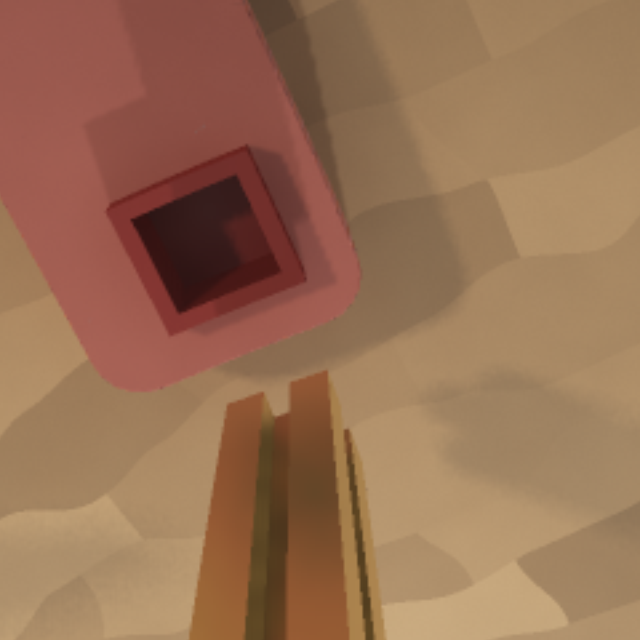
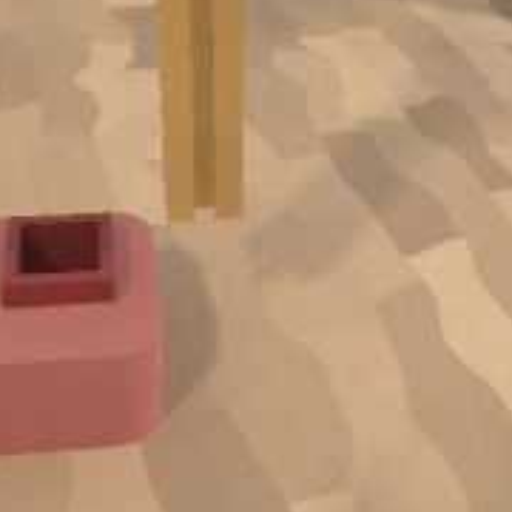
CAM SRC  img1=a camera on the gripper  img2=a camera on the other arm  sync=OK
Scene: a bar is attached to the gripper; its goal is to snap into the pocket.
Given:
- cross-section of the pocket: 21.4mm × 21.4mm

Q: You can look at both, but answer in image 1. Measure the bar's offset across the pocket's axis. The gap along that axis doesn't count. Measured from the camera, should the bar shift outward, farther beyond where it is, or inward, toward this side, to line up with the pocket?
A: Inward

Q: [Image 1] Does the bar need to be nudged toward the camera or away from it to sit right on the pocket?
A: Toward it

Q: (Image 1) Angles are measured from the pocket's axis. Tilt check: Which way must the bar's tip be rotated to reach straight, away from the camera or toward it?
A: The tip must be rotated 3° toward the camera.

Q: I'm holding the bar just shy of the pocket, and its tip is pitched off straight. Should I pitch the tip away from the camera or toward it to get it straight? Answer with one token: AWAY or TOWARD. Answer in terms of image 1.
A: TOWARD

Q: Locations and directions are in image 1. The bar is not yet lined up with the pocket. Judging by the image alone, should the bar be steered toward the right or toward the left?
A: Toward the left

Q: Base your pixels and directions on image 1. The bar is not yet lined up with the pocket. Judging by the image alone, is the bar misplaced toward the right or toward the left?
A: Toward the right

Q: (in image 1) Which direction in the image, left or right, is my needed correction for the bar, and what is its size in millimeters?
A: Left, 18 mm
